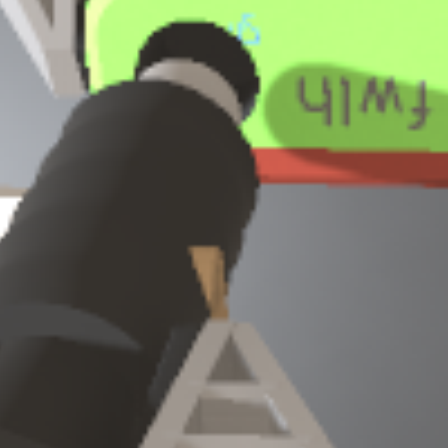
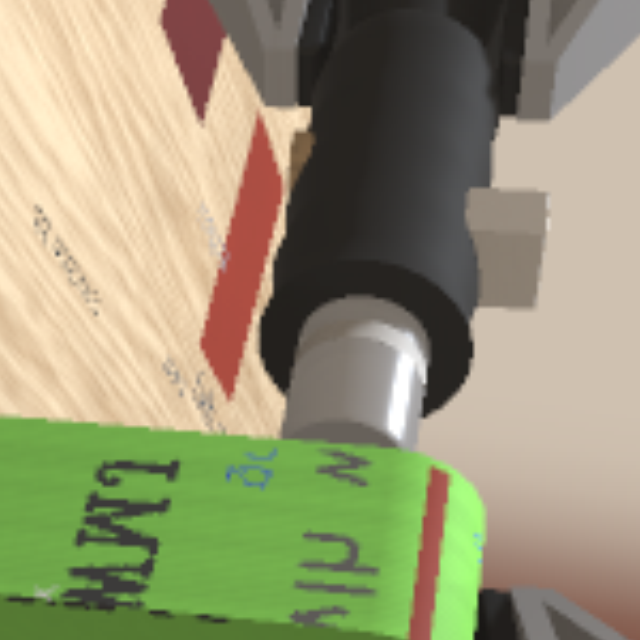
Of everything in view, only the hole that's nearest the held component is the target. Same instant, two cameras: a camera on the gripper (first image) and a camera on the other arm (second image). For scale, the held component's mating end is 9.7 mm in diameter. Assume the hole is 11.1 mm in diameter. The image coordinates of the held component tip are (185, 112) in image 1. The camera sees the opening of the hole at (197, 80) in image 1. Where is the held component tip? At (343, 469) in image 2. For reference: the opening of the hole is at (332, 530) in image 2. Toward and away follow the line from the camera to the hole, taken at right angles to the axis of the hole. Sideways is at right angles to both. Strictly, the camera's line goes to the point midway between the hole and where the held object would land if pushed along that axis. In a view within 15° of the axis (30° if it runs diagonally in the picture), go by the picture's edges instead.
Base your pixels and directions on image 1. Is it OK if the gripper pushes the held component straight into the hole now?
Yes. It's lined up and straight, so push it straight in.
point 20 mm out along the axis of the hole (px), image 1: (153, 177)
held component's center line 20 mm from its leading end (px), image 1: (139, 217)
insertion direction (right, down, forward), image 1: [0.05, -0.59, 0.81]
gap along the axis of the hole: 6.2 mm
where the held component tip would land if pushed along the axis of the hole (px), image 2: (331, 534)
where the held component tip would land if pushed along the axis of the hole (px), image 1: (198, 84)
